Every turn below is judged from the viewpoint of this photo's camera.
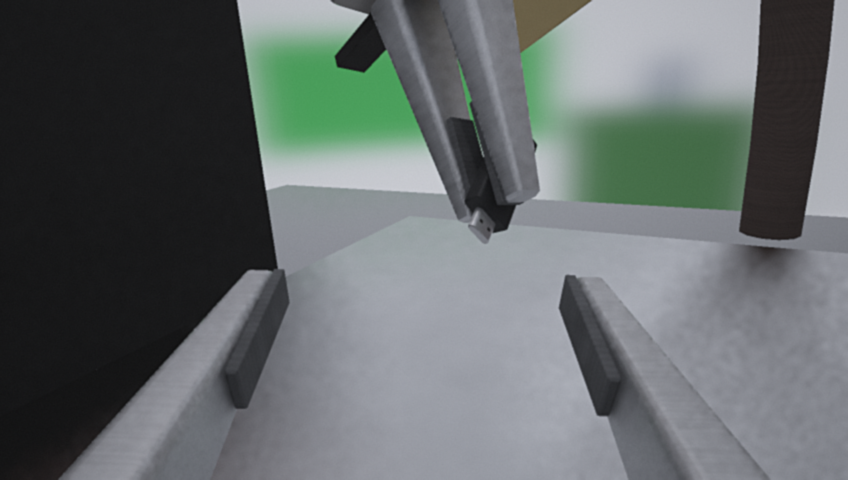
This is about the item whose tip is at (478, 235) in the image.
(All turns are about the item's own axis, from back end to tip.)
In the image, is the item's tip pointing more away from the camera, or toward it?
Toward
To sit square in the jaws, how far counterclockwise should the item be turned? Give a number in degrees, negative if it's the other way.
8
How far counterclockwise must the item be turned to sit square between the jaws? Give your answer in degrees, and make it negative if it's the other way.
8
